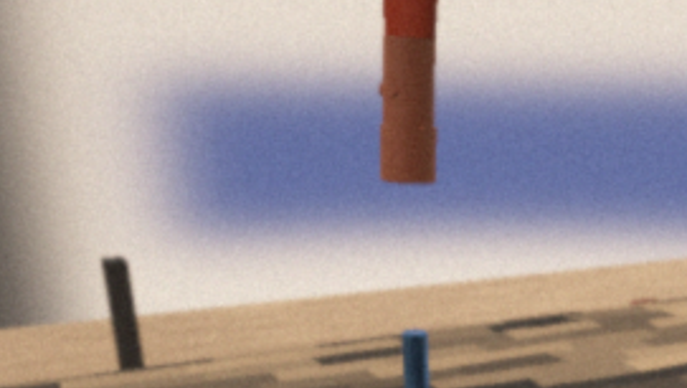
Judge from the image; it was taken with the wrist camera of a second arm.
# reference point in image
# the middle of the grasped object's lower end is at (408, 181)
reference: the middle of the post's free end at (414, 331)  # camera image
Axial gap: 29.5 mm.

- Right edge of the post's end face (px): (427, 331)
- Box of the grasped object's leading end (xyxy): [380, 178, 435, 184]
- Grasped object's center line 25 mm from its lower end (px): (409, 28)
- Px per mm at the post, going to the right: 5.1
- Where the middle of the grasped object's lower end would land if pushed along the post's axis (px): (415, 341)

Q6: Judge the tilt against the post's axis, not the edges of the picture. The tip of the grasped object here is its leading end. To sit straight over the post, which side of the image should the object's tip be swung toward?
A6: Right

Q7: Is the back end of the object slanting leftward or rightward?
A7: It slants rightward.

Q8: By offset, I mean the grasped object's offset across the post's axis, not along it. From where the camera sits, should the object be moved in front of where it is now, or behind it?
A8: behind
